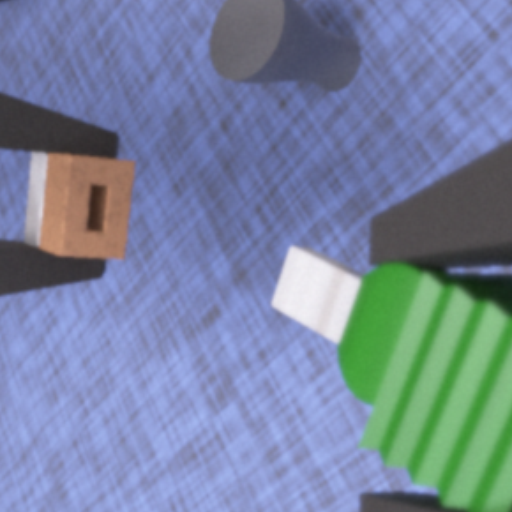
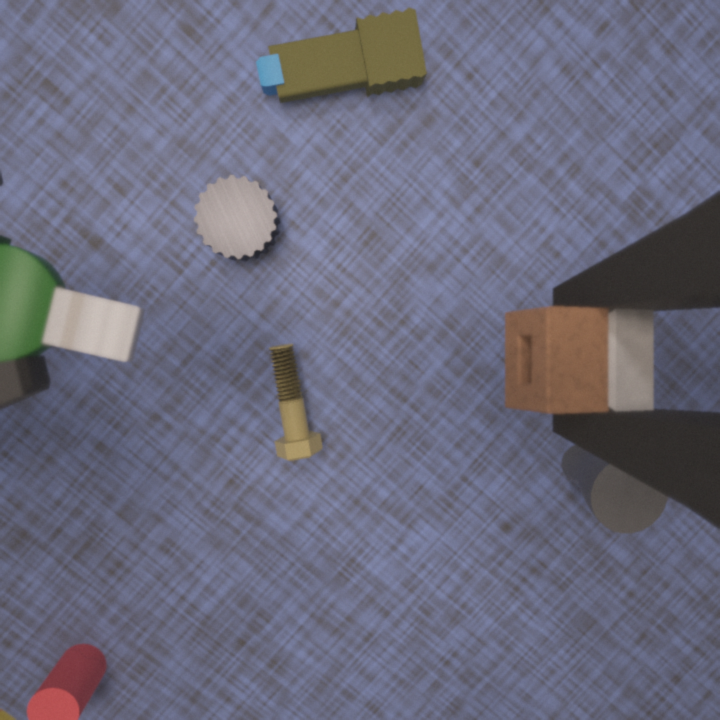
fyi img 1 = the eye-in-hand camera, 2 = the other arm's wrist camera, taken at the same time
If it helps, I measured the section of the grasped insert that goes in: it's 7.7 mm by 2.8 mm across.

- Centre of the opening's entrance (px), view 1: [98, 208]
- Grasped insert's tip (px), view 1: [288, 275]
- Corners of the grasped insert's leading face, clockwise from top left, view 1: [290, 245], [306, 246], [287, 305], [271, 305]
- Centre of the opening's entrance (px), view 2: [524, 360]
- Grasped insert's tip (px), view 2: [136, 335]
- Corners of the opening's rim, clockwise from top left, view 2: [519, 336], [530, 336], [530, 383], [519, 383]
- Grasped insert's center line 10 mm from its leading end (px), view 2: [63, 318]
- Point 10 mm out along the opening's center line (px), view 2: [473, 360]
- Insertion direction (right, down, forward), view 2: [0.94, 0.00, 0.34]
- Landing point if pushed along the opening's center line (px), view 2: [519, 340]
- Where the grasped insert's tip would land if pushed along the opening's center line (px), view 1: [104, 228]

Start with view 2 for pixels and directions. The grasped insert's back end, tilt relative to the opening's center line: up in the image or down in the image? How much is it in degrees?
12.9° up

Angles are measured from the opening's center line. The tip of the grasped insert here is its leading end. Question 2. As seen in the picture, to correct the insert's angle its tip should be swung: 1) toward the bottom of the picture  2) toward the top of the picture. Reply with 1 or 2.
2

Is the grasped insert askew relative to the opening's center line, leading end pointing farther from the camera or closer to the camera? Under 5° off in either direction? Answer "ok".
Closer

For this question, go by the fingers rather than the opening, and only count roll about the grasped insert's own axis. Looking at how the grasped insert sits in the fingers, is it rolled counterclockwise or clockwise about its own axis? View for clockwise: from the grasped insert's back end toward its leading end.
Counterclockwise

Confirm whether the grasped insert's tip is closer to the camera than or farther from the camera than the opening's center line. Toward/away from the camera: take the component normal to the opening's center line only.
Farther

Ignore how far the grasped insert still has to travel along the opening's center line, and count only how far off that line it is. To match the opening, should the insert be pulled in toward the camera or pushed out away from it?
Pulled in

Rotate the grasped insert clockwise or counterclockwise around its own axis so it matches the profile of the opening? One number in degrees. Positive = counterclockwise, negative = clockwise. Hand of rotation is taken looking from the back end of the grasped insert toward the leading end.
+1.7

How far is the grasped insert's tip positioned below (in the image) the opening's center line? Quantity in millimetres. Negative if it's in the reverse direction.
-3.4

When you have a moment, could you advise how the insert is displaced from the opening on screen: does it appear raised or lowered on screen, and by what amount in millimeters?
Raised, 3.4 mm
